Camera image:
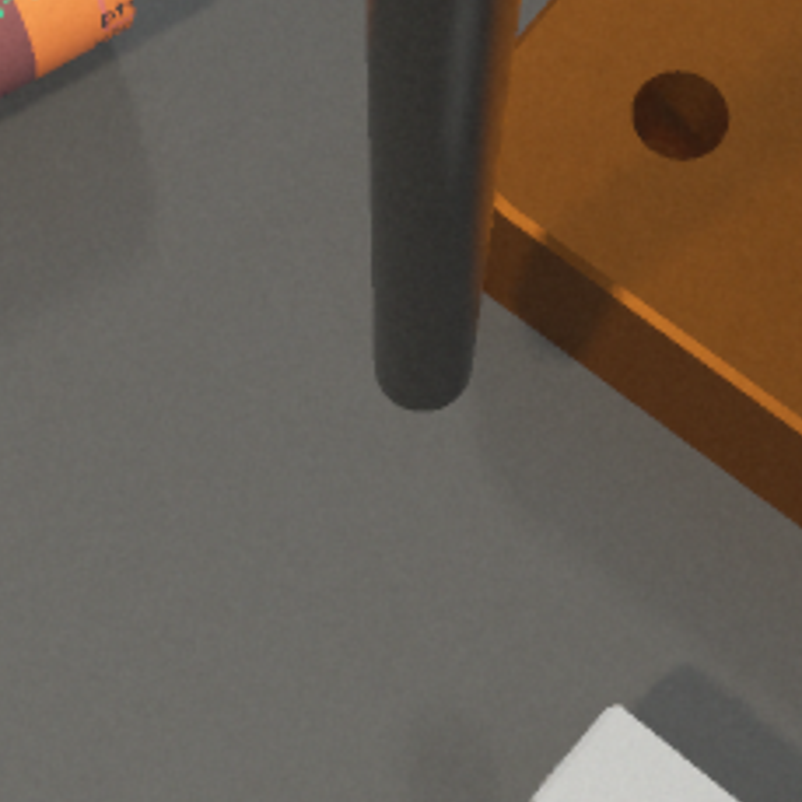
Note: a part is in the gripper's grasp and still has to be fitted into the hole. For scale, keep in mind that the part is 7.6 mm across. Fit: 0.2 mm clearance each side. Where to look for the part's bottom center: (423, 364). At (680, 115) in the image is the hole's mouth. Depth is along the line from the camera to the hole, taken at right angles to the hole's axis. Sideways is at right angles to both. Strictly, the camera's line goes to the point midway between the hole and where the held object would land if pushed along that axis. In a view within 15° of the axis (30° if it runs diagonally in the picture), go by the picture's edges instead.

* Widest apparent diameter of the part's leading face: 98 px
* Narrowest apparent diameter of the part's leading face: 93 px
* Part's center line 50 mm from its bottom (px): (436, 120)
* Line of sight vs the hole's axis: 29°
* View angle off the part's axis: 16°
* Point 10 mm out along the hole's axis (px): (709, 56)
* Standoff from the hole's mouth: 3.7 mm
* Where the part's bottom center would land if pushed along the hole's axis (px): (417, 381)
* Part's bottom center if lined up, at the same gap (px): (690, 94)
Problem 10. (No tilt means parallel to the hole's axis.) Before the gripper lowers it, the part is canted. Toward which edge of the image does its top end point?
Left
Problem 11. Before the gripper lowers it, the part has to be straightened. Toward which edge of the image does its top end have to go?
Right
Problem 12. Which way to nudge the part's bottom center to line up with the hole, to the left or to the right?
Right
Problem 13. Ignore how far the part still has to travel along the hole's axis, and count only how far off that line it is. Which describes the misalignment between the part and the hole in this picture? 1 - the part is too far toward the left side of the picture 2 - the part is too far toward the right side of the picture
1
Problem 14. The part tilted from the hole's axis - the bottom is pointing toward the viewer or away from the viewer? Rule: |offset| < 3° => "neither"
Away
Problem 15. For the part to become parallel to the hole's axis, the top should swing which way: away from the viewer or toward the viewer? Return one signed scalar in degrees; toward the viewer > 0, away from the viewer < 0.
-6
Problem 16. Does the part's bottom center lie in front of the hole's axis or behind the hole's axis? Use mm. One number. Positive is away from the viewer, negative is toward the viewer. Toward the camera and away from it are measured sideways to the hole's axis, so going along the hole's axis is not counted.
-30.0
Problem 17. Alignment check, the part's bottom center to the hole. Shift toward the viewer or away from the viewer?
Away
